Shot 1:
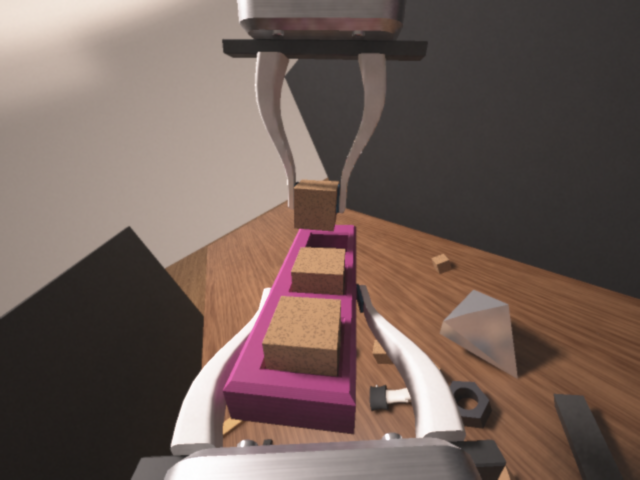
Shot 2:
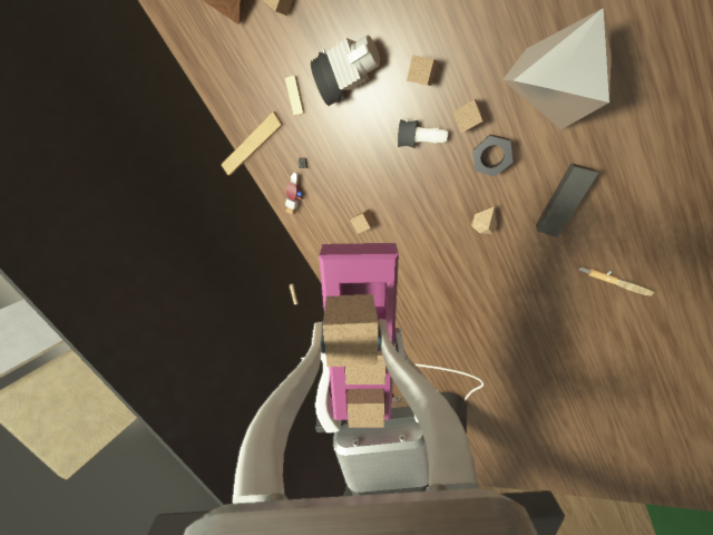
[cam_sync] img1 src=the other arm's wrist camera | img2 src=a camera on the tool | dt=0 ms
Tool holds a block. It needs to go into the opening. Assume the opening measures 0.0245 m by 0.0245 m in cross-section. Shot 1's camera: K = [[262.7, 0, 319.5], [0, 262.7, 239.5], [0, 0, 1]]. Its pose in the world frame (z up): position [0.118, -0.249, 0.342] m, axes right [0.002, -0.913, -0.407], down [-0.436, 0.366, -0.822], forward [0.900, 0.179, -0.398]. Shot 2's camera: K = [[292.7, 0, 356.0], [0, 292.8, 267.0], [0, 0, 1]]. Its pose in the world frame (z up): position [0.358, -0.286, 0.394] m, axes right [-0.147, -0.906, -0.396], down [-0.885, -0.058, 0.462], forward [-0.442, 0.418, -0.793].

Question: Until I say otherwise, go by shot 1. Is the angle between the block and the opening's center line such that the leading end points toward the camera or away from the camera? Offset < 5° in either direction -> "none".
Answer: none
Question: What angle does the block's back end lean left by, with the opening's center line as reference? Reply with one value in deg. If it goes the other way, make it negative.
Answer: -3
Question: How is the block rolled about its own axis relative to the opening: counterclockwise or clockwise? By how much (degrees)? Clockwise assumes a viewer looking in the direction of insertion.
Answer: 0°
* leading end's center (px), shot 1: (316, 223)
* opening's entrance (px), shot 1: (328, 240)
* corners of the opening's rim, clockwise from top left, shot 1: (312, 232), (348, 233), (346, 250), (306, 249)
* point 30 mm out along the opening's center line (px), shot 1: (327, 195)
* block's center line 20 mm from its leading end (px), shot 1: (317, 191)
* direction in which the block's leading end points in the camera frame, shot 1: [-0.04, 0.91, 0.42]
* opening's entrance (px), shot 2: (364, 303)
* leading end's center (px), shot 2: (350, 314)
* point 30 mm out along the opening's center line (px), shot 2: (365, 339)
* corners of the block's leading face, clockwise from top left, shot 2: (326, 296), (373, 294), (373, 332), (329, 334)
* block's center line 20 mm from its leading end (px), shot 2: (351, 339)
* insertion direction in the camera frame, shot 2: [0.01, -0.46, 0.89]
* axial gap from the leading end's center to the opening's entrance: 12 mm
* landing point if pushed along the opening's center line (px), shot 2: (351, 301)
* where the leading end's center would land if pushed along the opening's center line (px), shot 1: (316, 239)
